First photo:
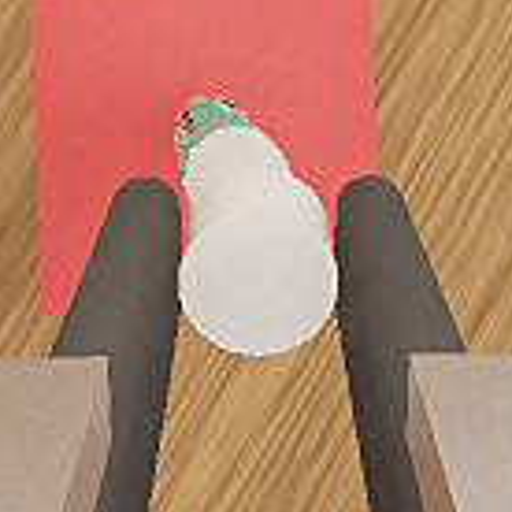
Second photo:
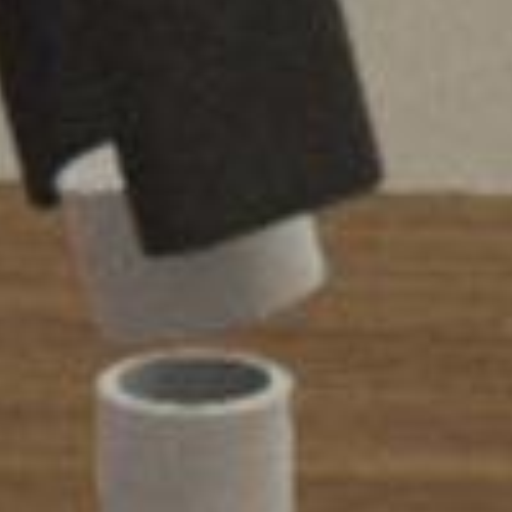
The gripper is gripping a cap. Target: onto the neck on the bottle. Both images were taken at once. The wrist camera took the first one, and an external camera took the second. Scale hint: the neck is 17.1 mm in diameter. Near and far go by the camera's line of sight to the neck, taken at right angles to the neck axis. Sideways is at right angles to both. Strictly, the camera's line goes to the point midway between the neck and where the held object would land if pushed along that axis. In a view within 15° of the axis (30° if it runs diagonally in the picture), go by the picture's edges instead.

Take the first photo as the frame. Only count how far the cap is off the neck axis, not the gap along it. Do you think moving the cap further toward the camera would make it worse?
Yes

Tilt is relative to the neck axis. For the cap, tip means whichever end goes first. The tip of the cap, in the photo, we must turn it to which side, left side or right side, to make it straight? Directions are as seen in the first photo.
left

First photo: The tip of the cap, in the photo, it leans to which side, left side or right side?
right

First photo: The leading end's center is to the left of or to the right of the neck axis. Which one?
Left

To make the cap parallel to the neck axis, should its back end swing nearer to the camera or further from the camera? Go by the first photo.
Nearer

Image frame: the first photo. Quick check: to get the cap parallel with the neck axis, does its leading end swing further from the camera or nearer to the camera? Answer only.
Further
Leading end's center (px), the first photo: [258, 234]
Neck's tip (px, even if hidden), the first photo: [271, 242]
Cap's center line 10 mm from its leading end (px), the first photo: [258, 267]
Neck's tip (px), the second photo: [193, 380]
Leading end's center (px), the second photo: [211, 302]
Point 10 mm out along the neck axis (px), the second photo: [191, 272]
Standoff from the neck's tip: 6.0 mm
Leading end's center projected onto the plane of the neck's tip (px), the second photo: [212, 366]
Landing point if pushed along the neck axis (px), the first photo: [253, 224]
